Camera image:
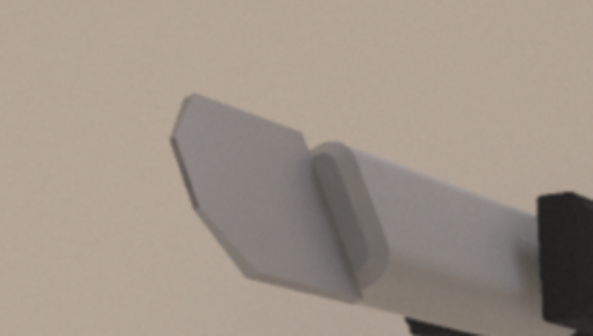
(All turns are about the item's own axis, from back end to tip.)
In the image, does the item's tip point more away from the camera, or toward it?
toward
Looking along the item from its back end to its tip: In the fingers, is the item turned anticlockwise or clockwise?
clockwise
